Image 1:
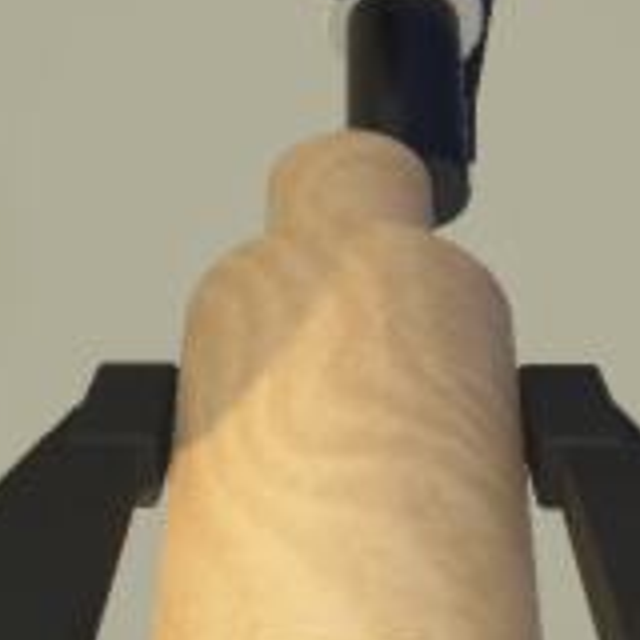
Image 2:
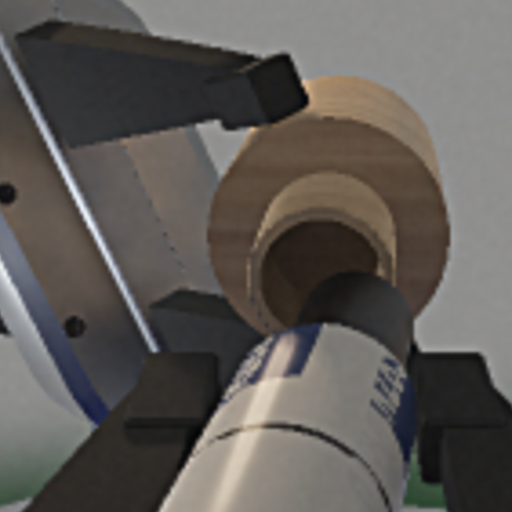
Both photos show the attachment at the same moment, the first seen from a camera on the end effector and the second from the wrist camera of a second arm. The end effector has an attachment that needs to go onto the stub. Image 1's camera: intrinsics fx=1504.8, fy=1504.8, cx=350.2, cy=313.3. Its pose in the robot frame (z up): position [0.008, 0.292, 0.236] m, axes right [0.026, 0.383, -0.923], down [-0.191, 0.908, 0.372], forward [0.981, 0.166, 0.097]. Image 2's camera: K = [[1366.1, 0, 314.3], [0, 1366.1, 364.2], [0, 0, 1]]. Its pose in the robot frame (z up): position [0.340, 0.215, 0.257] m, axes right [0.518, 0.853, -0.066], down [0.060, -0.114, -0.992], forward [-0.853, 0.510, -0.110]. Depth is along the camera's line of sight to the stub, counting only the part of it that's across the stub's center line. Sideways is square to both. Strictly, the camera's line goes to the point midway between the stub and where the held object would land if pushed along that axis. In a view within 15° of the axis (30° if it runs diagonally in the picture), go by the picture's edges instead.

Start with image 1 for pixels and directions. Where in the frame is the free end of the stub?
(408, 194)

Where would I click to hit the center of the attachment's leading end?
(349, 191)

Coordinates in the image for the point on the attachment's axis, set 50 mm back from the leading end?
(347, 545)

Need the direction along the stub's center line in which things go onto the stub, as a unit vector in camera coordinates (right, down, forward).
[0.00, -0.81, 0.59]

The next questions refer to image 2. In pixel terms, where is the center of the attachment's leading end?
(321, 279)

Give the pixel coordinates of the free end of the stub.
(356, 325)

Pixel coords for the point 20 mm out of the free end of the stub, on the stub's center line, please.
(373, 280)

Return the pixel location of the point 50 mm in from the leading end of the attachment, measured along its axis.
(334, 200)

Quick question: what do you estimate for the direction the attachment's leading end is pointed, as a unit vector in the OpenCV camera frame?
[-0.05, 0.32, -0.95]

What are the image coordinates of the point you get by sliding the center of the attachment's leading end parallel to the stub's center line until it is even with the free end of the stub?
(319, 282)

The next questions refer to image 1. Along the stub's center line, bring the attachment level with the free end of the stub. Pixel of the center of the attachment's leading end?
(349, 183)

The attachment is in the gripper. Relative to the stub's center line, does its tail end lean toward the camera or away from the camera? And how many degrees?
toward, 6 degrees

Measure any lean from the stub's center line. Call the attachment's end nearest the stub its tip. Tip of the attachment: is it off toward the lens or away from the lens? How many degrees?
Away from the lens, 6°

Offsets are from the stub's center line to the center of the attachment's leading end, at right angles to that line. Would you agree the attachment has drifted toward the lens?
Yes

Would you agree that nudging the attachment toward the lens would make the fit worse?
Yes

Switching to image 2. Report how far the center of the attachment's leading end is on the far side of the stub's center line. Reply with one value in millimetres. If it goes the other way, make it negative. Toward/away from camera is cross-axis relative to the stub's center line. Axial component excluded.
-3.5

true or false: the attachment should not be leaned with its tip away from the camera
false

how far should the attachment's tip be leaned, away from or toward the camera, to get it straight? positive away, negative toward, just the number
+4°
